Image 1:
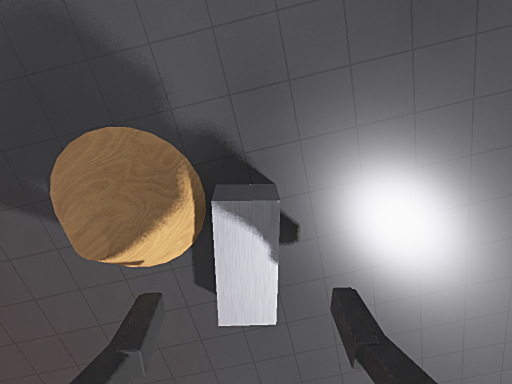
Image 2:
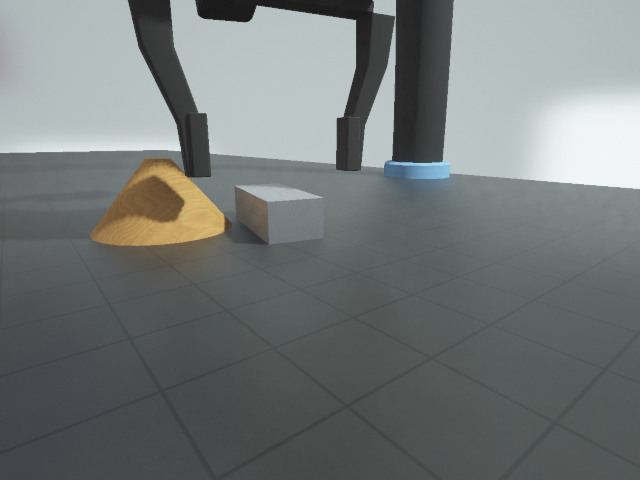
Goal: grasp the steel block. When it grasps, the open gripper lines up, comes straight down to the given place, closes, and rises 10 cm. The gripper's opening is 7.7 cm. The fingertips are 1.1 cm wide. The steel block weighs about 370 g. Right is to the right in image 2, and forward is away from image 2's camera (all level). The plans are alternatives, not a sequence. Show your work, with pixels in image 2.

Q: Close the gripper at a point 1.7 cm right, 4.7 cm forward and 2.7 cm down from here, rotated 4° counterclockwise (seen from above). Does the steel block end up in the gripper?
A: Open fingertips: [260, 210] and [358, 201]
Their height above the table: 0.6 cm
Way in: a finger hits the steel block at [249, 189].
Answer: No.

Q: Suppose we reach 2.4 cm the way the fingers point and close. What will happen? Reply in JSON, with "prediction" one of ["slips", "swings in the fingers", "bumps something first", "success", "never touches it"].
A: Open fingertips: [212, 221] and [340, 209]
Their height above the table: 0.9 cm
Way in: clear.
The fingers overlap it by 1.3 cm from their tips.
Width at the pads: 2.9 cm
Once gripped, the pads press on it head-on.
Weight: about 370 g
Center of mass: [274, 209], 1.0 cm horizontally from the middle of where it's gripped
The pads can hold that.
Answer: {"prediction": "success"}
